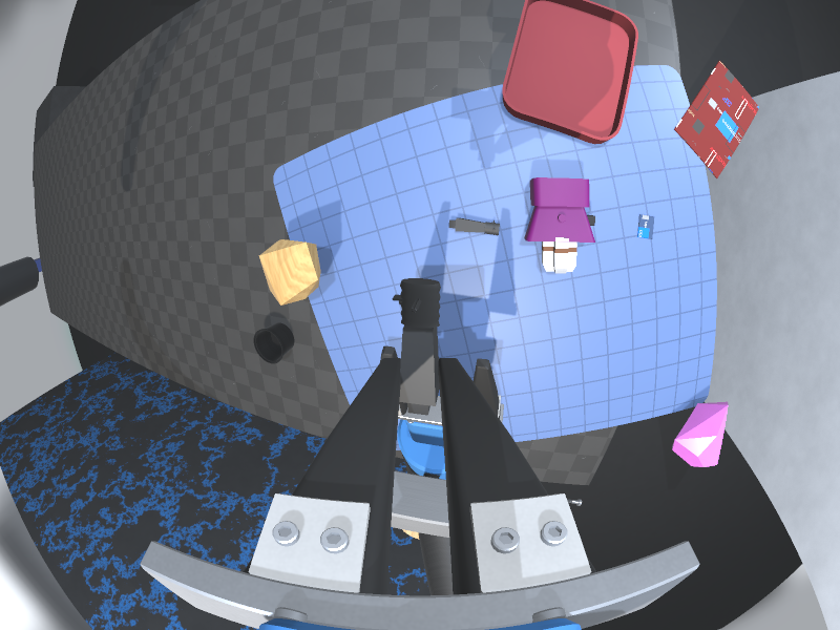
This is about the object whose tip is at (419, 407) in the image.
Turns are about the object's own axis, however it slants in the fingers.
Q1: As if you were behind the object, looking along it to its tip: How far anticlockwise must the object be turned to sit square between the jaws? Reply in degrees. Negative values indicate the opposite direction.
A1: 11
